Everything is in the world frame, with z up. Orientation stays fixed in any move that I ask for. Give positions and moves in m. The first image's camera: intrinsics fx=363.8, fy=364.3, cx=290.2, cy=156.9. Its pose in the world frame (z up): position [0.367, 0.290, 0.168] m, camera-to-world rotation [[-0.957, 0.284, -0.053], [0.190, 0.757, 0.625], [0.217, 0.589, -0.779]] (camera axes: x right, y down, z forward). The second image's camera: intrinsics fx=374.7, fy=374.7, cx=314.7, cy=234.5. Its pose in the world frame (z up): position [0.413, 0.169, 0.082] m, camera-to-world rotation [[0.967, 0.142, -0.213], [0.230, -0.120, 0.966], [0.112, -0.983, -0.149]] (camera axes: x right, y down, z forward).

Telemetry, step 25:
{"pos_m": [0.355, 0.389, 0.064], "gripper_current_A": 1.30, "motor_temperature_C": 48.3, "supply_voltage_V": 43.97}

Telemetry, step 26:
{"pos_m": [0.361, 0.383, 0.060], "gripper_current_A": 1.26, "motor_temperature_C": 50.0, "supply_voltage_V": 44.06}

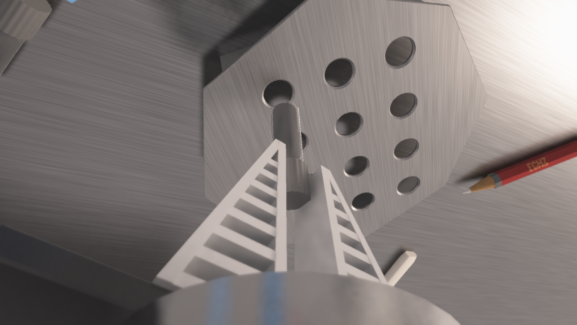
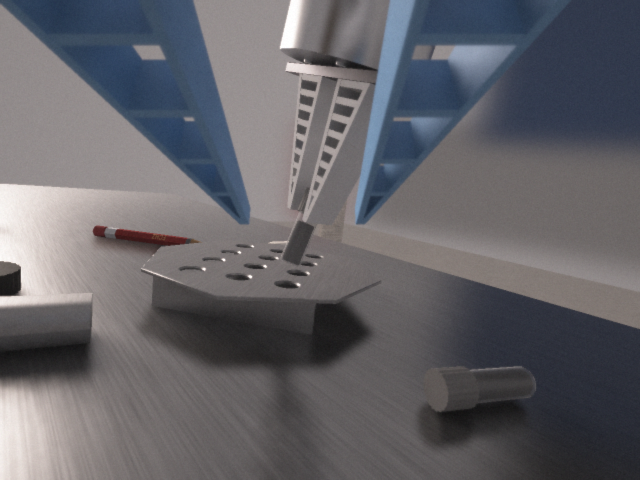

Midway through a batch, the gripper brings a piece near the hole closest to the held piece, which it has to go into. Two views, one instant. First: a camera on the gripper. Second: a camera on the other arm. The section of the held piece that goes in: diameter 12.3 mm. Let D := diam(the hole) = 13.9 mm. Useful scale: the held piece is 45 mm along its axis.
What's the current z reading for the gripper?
0.060 m

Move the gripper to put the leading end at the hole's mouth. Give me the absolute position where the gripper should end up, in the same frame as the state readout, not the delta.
[0.361, 0.382, 0.048]

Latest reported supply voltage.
44.06 V
